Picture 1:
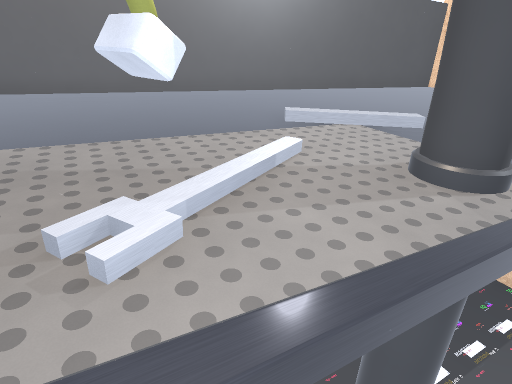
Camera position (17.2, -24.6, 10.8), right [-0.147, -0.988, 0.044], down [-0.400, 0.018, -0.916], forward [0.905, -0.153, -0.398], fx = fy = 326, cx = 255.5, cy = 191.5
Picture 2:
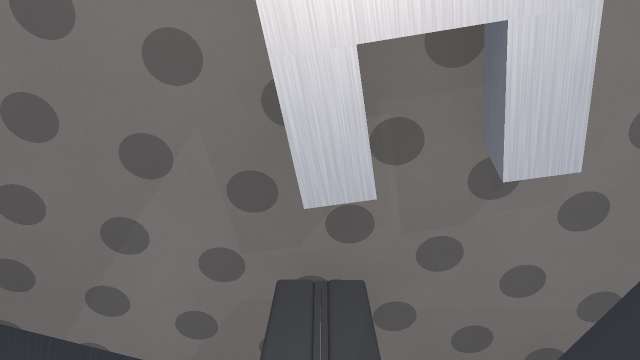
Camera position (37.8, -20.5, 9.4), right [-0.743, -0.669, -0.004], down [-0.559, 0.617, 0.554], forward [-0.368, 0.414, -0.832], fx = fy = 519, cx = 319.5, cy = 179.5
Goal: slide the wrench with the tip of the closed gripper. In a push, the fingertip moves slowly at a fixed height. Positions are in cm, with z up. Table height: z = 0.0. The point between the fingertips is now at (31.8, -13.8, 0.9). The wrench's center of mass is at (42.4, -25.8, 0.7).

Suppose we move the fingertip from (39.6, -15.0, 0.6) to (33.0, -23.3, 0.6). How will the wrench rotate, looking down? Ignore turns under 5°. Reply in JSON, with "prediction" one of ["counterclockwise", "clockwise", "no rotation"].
{"prediction": "counterclockwise"}
